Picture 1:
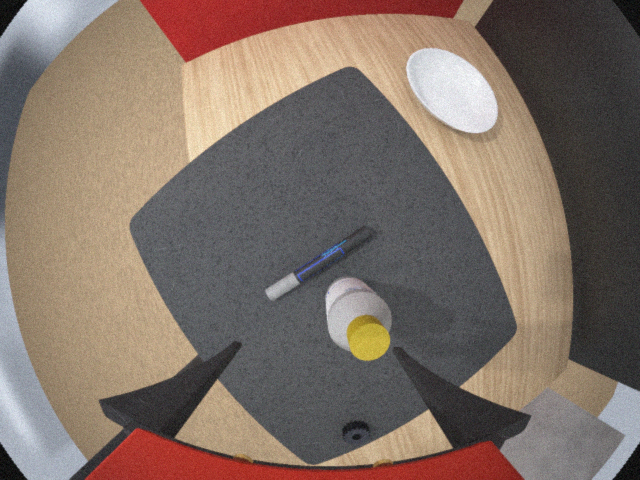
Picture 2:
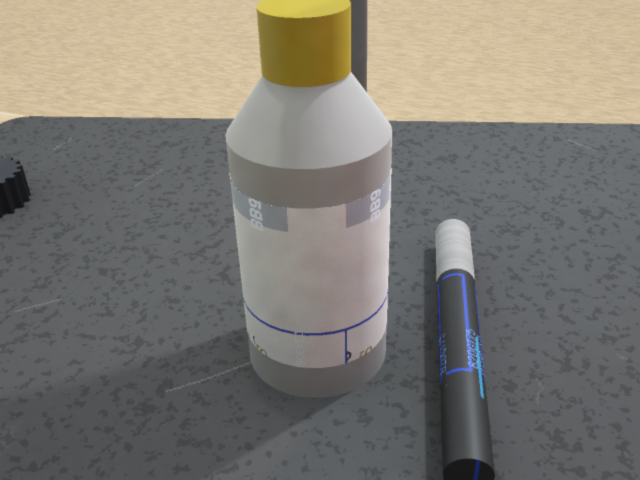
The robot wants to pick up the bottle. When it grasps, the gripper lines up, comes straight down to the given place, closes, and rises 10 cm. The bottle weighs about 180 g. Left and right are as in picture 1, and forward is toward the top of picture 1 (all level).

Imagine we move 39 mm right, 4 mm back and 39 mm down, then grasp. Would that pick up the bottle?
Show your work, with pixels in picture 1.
Open fingertips: (307, 330) and (423, 328)
Their height above the table: 113 mm
Way in: clear.
The fingers overlap it by 22 mm from their tips.
Width at the pads: 29 mm
Once gripped, the pads press on it about 20° from head-on.
Weight: about 180 g
Center of mass: (354, 310), 1 mm horizontally from the middle of where it's gripped
The pads can hold that.
Answer: Yes
